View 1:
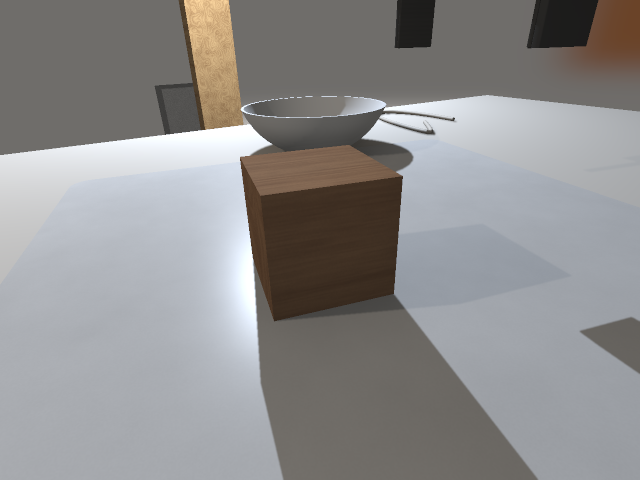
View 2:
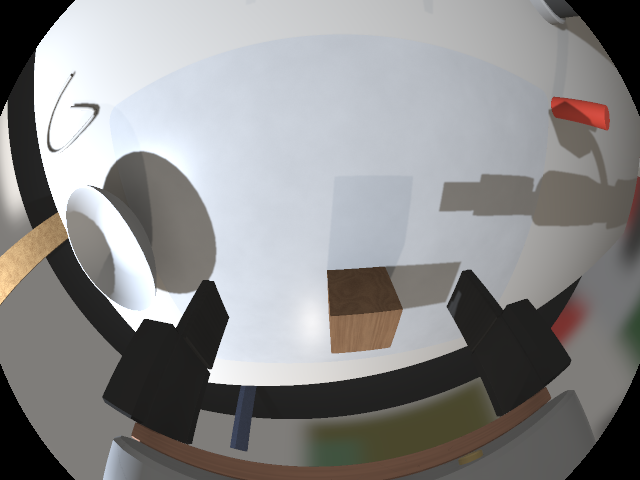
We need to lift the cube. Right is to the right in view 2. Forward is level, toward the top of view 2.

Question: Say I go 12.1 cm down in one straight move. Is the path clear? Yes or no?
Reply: No
